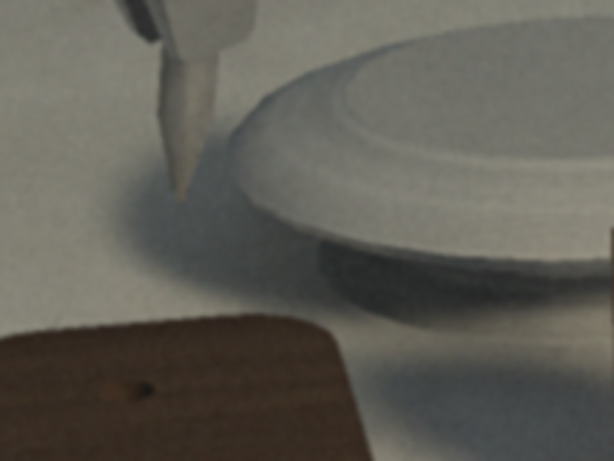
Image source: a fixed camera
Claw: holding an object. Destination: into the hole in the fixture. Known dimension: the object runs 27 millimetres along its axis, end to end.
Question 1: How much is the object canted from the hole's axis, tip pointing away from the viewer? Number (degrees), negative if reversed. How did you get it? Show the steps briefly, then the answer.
Tip at [178, 200]
10 mm back along its center line: [187, 92]
If it were straight, that would be at [172, 92]
The difference has a component of 0.2 px away from the viewer
At about 3.33 px/mm, that's 0.2 / 3.33 = 0.1 mm
Its upper end leans asin(0.1 / 10) = 1° that way, so its tip points toward the viewer
So: -1
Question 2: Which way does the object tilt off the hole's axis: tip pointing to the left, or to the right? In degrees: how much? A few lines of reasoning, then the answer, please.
Tip at [178, 200]
10 mm back along its center line: [187, 92]
If it were straight, that would be at [172, 92]
The difference has a component of 14.4 px to the right
At about 11.04 px/mm, that's 14.4 / 11.04 = 1.3 mm
Its upper end leans asin(1.3 / 10) = 7° that way, so its tip points to the left
So: Left, 7 degrees
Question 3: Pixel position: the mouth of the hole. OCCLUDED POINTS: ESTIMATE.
[125, 391]
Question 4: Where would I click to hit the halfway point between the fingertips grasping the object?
[194, 40]
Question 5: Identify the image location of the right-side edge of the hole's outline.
[154, 389]
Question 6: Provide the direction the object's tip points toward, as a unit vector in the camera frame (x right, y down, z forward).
[-0.06, 0.84, 0.55]
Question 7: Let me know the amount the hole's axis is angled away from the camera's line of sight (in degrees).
68 degrees
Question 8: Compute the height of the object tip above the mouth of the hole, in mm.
18.4 mm
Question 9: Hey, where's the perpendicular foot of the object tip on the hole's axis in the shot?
[112, 204]
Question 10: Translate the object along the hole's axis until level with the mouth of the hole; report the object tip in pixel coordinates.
[189, 388]
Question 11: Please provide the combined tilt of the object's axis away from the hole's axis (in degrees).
8 degrees
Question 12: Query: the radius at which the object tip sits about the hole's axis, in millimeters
6.1 mm
